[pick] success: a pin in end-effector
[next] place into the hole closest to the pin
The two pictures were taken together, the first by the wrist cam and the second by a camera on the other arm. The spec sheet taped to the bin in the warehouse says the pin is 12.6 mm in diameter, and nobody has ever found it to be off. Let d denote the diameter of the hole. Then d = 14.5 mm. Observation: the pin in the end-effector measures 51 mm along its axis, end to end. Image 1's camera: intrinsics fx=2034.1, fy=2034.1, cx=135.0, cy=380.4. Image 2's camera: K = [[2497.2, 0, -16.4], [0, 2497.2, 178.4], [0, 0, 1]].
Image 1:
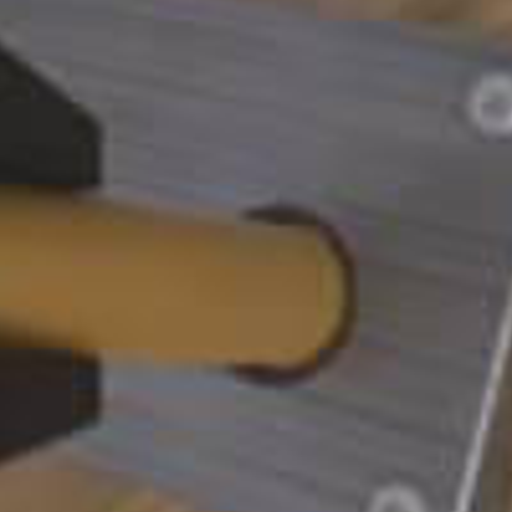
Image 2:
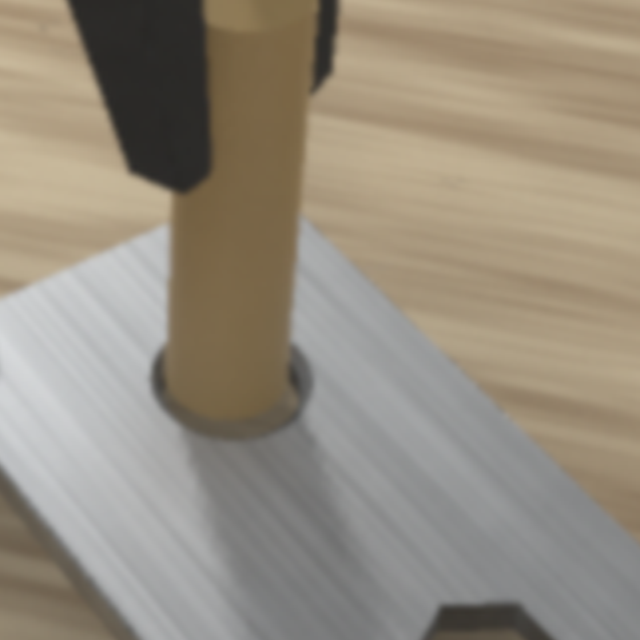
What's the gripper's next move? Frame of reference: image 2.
It's lined up and straight, so slide it straight in.
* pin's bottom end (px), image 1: [280, 295]
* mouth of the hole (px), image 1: [274, 295]
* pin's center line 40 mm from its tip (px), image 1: [11, 269]
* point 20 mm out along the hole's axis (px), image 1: [152, 283]
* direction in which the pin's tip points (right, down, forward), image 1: [0.56, 0.01, 0.83]
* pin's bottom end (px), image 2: [226, 374]
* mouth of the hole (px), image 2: [231, 379]
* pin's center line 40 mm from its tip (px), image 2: [242, 80]
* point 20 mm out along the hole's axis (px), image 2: [239, 240]
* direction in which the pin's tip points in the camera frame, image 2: [0.03, 0.73, 0.68]
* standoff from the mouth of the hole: 0.2 mm
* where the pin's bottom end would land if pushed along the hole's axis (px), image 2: [226, 375]
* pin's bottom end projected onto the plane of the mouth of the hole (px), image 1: [281, 295]
